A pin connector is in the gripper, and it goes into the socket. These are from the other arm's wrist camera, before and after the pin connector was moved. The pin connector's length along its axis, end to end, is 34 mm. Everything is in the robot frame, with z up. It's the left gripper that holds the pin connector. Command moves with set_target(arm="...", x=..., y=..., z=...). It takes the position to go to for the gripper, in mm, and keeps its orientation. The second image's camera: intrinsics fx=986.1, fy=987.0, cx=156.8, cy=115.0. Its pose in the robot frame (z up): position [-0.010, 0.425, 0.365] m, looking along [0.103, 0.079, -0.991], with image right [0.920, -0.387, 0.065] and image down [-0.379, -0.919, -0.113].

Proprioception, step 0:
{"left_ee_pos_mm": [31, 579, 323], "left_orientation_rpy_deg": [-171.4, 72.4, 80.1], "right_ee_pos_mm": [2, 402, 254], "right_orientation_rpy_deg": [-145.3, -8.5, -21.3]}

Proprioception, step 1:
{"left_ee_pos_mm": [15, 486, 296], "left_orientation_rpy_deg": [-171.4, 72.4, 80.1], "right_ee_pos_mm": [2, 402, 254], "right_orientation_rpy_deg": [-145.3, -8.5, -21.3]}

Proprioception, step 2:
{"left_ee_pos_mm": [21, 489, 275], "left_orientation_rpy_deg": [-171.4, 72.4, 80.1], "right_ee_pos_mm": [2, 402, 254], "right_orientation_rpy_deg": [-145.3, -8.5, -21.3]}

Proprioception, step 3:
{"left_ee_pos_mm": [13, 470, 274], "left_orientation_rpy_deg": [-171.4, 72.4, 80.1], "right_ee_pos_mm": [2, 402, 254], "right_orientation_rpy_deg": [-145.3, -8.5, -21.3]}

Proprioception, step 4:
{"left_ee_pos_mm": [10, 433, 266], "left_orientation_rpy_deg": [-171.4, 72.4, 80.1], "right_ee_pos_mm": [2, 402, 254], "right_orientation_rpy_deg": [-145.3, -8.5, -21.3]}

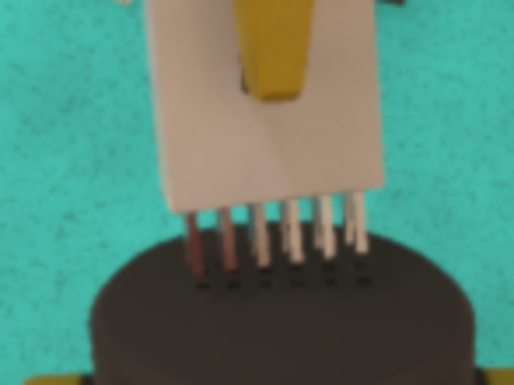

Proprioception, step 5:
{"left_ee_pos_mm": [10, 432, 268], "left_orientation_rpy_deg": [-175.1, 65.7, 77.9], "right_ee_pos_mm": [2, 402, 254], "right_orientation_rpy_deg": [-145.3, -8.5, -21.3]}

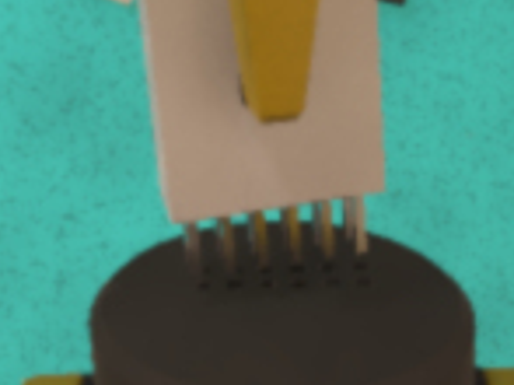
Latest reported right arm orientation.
[-145.3, -8.5, -21.3]
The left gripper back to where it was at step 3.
set_target(arm="left", x=13, y=470, z=274)
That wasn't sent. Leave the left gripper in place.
set_target(arm="left", x=10, y=432, z=268)
